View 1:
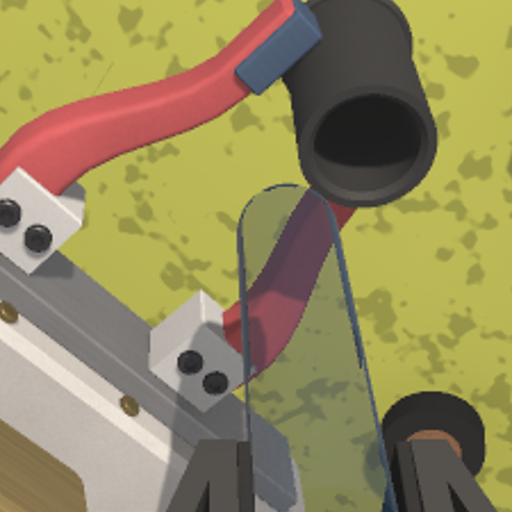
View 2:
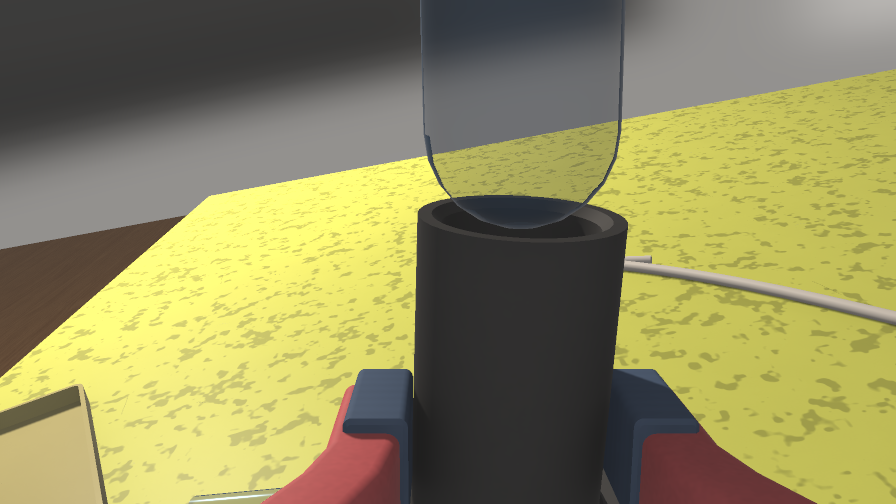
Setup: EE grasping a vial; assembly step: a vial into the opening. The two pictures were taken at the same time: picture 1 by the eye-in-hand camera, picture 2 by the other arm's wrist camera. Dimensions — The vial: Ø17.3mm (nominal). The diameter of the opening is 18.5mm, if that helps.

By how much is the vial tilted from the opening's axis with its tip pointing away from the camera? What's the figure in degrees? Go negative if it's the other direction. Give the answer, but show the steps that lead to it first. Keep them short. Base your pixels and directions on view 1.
If it were straight, the vial would be seen about 33° from end-on
It's seen about 29° from end-on
Its back end leans 33 - 29 = 4° closer to the camera, so its tip points farther from the camera
=> 4

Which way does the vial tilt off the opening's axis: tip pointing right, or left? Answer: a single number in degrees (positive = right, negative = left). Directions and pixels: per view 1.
-1

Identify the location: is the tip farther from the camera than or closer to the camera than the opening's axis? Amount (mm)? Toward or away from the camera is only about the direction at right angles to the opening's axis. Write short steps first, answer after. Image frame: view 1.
View 1: tip at (284, 210), opening at (367, 149)
View 2: tip at (521, 225), opening at (521, 215)
Let g be the gap along the axis, d the offset away from view 1's camera, and s the offset to the right in view 1
s ≈ -16.0 mm
In view 1 it looks 6.6 mm out along the axis: 0.51 g + 0.86 d + 0.07 s = 6.6
In view 2 it looks -0.9 mm out along the axis: 0.98 g - 0.09 d + 0.2 s = -0.9
Solving: g = 3.0 mm, d = 7.2 mm
=> 7.2 mm farther
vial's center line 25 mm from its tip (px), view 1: (294, 286)
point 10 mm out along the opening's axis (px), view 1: (375, 179)
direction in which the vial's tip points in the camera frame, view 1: [0.00, -0.59, 0.81]
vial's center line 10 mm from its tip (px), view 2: (521, 113)
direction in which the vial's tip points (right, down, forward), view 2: [0.02, 0.97, 0.23]
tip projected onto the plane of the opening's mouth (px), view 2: (519, 256)
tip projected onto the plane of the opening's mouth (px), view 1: (283, 201)

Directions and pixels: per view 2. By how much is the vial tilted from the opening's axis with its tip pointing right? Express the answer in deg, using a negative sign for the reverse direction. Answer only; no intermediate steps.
3

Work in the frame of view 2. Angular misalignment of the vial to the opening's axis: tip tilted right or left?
right
